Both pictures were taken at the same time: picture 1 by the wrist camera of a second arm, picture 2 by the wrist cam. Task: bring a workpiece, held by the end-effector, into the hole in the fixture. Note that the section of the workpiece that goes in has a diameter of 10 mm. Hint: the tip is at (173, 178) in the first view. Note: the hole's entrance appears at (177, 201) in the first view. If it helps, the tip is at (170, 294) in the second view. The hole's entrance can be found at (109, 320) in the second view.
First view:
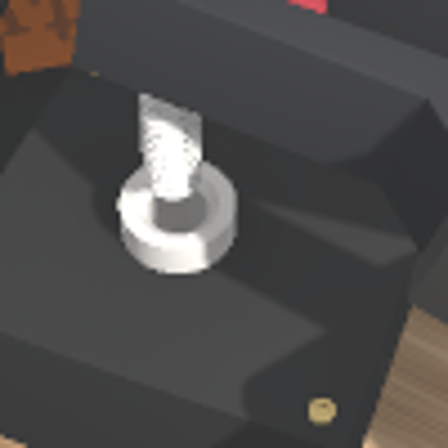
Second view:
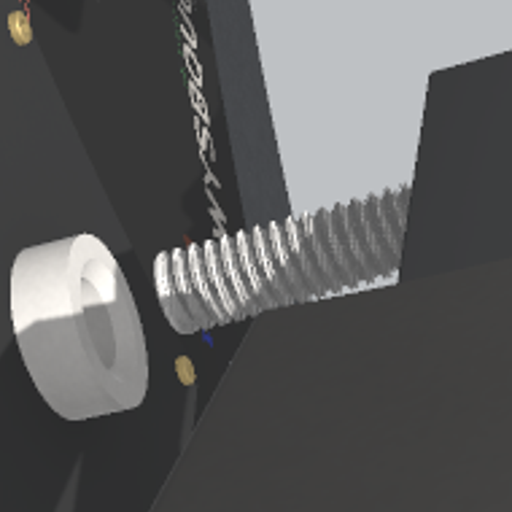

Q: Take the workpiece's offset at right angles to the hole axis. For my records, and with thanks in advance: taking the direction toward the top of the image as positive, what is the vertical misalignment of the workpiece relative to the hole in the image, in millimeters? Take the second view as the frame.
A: +1.2 mm
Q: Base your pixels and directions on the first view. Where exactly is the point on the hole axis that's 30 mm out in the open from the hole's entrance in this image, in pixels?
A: (172, 82)
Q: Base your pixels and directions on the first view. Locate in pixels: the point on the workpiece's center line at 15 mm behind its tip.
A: (170, 118)
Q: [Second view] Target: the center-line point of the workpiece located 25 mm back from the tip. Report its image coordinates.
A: (383, 234)
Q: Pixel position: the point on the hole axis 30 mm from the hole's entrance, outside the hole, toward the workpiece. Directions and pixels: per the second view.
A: (359, 253)
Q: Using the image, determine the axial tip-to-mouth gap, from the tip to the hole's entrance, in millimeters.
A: 8.2 mm
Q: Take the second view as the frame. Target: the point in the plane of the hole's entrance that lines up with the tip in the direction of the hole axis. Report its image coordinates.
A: (104, 310)
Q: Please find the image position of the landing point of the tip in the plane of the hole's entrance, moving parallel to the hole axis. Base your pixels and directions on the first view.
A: (174, 208)
